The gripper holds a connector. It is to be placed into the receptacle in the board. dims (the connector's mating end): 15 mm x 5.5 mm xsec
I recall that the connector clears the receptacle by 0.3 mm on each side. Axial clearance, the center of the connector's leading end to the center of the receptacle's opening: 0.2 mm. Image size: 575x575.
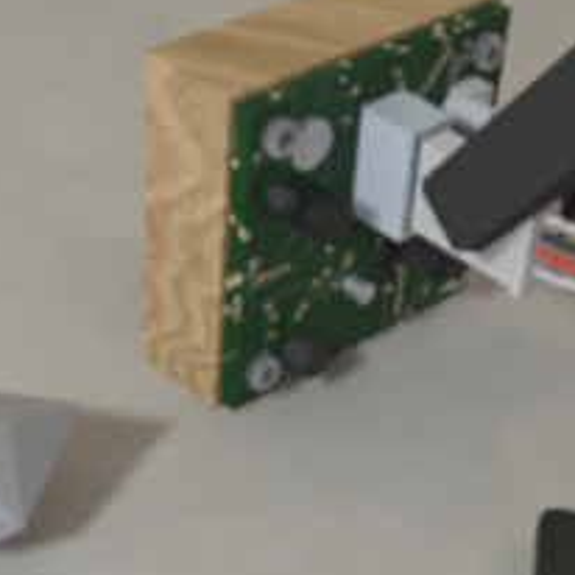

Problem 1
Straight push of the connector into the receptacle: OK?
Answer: Yes. It's lined up and straight, so slide it straight in.
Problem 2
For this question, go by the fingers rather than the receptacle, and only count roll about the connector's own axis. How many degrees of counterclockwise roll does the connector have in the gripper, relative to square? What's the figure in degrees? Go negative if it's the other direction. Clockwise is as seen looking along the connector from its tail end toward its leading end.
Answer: 26
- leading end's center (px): [427, 178]
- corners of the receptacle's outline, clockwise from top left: [417, 139], [445, 127], [433, 218], [406, 231]
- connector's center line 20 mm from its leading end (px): [528, 237]
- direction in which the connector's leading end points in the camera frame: [-0.72, -0.50, 0.47]
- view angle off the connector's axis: 57°
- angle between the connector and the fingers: 59°
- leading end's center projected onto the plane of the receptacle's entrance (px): [426, 178]
